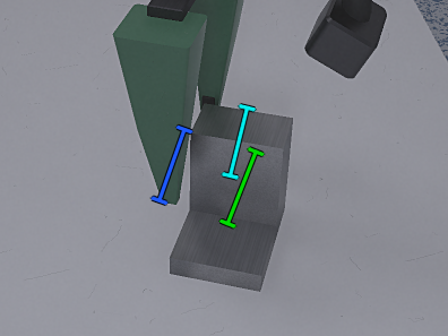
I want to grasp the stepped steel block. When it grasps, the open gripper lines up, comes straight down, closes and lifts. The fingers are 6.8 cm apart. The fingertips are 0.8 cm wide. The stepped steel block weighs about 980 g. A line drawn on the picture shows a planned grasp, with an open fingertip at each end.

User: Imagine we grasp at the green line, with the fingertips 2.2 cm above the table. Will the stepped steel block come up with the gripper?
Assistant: Yes
